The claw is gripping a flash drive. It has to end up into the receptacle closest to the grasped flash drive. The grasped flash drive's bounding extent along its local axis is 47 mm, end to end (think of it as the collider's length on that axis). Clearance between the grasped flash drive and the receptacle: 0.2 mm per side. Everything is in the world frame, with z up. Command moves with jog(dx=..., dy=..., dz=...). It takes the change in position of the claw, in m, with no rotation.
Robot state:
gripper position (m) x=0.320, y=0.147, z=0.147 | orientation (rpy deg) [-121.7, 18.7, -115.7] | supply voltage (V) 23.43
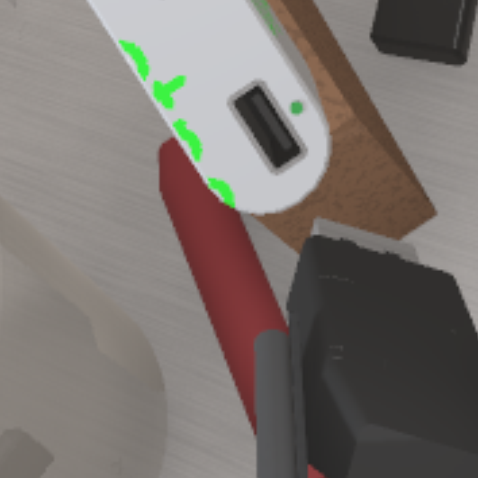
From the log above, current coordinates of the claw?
x=0.320, y=0.147, z=0.147
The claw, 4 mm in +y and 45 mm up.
jog(dx=0.000, dy=0.004, dz=0.045)
